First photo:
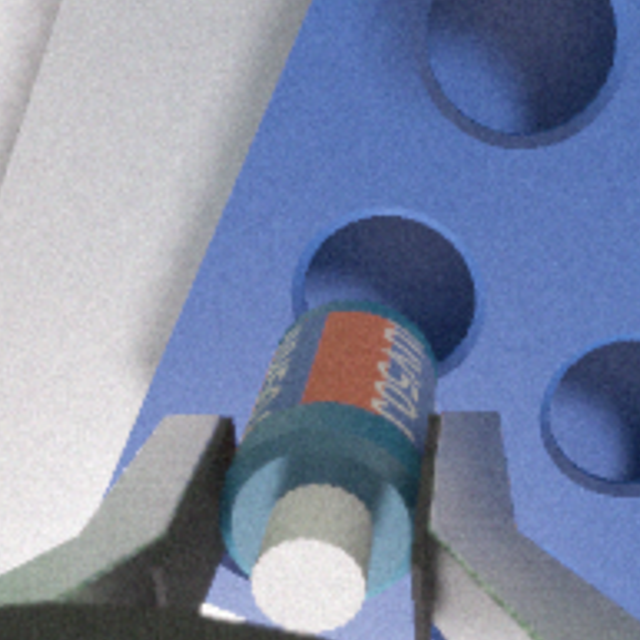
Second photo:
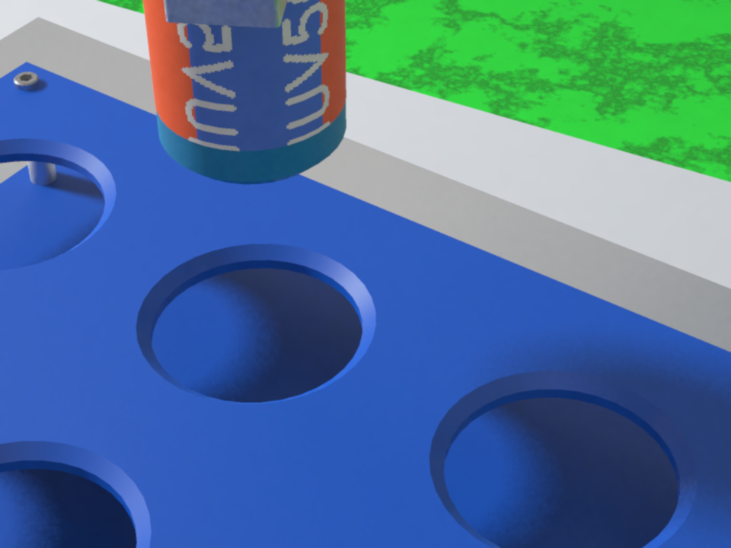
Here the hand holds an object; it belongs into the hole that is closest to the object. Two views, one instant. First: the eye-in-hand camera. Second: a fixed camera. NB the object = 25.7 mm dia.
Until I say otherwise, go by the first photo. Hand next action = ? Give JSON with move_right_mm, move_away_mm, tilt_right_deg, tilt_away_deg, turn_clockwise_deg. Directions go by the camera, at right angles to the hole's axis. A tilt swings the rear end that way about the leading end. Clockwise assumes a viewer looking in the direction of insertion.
{"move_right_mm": 2.5, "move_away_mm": 0.0, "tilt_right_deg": -1, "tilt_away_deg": 0, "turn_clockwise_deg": 0}
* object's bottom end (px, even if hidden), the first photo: (356, 370)
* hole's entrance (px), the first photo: (389, 302)
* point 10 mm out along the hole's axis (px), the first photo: (384, 322)
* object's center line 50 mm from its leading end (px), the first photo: (318, 544)
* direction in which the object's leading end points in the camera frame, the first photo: [-0.03, -0.46, 0.89]
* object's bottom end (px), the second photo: (253, 136)
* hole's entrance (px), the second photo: (256, 318)
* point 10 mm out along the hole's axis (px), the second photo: (253, 268)
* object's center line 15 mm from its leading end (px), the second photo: (247, 43)
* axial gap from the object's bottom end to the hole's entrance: 3.2 cm
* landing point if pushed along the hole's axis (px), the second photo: (263, 308)
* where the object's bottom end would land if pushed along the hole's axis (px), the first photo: (375, 298)
